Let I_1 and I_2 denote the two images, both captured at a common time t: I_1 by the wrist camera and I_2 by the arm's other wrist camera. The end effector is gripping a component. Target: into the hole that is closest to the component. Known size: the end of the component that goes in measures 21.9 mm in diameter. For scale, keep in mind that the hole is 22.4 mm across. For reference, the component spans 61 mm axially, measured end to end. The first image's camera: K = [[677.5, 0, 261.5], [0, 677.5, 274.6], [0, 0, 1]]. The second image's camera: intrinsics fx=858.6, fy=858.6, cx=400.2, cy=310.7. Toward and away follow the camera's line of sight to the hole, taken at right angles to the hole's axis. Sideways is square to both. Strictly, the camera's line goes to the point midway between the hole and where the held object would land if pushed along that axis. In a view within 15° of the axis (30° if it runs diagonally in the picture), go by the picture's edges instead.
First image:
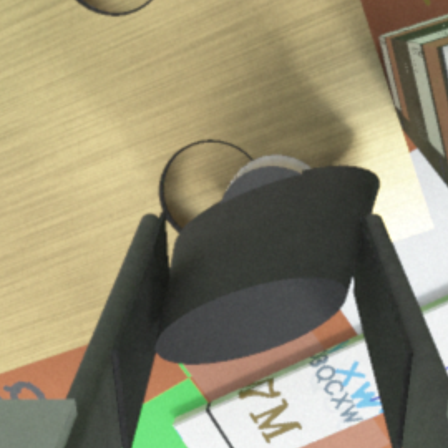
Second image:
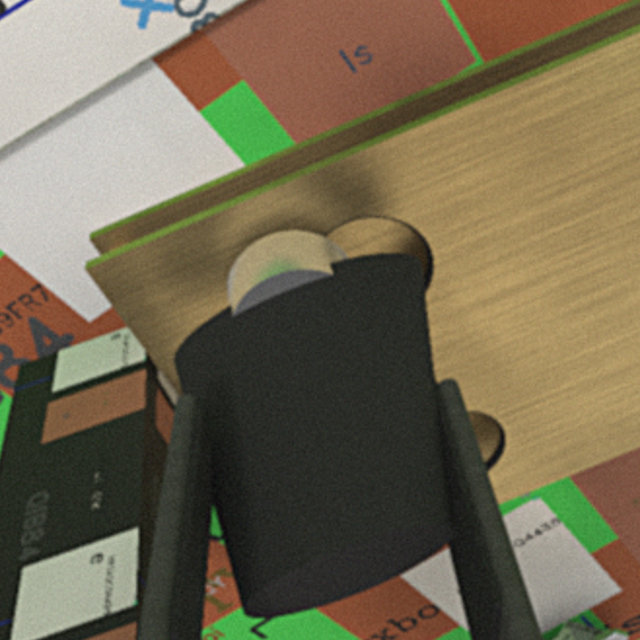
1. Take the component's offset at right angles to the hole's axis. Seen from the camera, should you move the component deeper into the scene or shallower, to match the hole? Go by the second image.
Deeper

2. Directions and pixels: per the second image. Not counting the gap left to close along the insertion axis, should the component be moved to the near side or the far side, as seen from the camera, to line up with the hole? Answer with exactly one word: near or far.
far

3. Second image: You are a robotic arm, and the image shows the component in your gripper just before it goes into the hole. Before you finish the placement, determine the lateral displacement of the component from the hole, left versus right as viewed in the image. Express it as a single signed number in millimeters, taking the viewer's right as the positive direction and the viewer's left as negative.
-13.5 mm
